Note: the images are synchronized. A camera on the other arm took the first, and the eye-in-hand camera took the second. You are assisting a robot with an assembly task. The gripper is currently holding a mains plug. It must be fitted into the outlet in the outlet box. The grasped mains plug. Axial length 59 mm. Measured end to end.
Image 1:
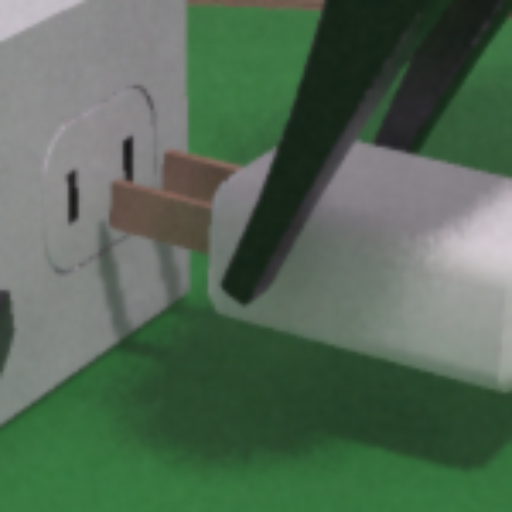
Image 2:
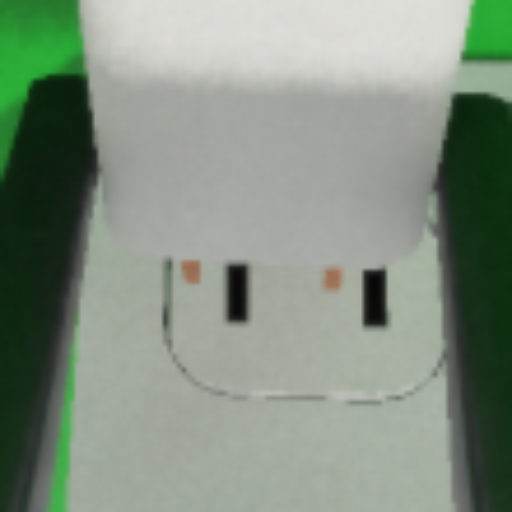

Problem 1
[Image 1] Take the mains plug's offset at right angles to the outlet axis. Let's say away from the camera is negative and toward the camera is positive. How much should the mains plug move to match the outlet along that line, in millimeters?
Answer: +4.5 mm
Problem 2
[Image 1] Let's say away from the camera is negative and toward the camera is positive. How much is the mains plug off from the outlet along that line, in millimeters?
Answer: -4.5 mm
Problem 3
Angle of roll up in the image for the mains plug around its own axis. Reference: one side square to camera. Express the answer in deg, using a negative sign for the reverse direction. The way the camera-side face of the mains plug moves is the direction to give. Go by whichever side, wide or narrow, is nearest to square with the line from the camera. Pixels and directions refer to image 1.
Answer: -26
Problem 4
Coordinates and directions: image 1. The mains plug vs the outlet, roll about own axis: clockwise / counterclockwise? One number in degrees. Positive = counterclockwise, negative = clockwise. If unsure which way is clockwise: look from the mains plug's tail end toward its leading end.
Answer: -2
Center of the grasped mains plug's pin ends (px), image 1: (138, 187)
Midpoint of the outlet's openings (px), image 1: (101, 179)
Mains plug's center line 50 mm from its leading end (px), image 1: (490, 278)
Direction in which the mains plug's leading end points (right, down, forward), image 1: [-0.90, -0.22, 0.37]
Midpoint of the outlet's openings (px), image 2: (306, 290)
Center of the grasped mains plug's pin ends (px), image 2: (262, 256)
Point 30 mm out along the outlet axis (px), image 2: (325, 145)
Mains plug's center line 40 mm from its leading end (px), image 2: (271, 25)
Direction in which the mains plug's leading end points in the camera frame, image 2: [0.03, 0.54, 0.84]
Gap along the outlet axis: 3.0 mm
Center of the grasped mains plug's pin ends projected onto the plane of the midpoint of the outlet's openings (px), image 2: (261, 268)
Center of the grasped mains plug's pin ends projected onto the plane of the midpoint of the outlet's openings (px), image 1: (118, 182)
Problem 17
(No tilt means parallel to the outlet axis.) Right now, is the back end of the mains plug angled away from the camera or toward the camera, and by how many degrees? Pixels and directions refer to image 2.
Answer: Away from the camera, 2 degrees
